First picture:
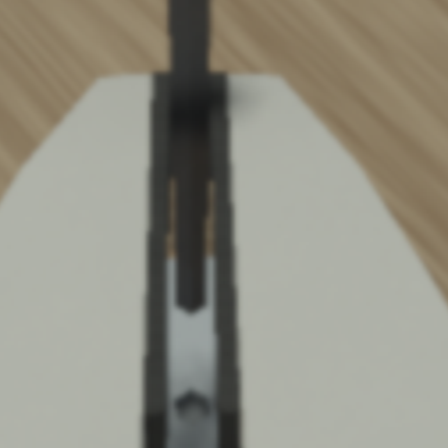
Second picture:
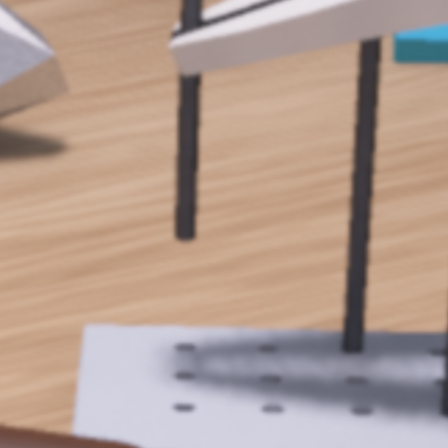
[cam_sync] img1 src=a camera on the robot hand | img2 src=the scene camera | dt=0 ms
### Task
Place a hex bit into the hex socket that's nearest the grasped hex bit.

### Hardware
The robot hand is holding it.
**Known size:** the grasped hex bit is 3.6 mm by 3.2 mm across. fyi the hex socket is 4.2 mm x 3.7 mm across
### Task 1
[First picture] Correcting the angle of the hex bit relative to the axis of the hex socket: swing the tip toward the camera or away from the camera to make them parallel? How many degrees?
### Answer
0 deg
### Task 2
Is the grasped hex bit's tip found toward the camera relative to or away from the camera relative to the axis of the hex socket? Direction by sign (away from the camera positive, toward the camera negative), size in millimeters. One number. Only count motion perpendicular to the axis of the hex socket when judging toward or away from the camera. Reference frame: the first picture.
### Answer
0.6
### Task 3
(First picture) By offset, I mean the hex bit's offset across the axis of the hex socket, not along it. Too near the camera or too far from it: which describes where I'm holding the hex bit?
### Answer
Too far from it.
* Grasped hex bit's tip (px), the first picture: x=191, y=299
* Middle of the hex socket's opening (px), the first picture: x=192, y=407
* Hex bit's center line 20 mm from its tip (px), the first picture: x=190, y=194
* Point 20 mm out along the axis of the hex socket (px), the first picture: x=191, y=325
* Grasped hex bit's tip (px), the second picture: x=185, y=239
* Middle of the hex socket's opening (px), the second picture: x=184, y=376
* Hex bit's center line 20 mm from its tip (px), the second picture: x=188, y=121
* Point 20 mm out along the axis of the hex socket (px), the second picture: x=188, y=264
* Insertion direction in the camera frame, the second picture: [0.03, 0.92, 0.40]
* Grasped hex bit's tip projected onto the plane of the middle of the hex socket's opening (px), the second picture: x=180, y=376
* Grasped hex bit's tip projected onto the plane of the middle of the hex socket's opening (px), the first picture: x=192, y=401
